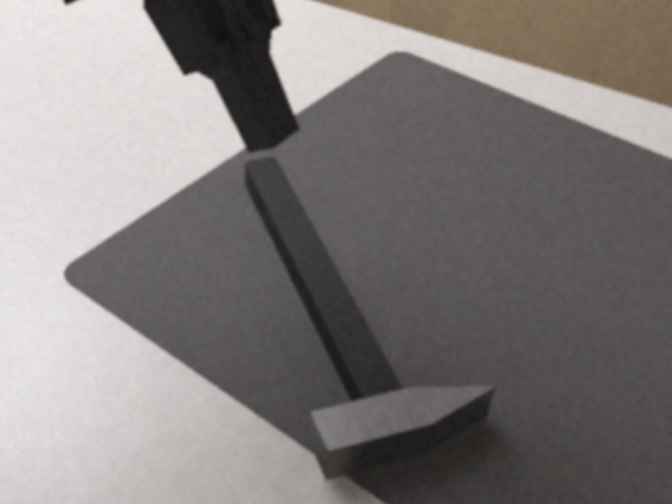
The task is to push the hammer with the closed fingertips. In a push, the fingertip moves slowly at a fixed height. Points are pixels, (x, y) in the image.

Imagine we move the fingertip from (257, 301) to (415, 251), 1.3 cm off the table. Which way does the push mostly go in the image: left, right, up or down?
right

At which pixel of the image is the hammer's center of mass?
(378, 404)

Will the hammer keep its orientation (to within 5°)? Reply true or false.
false
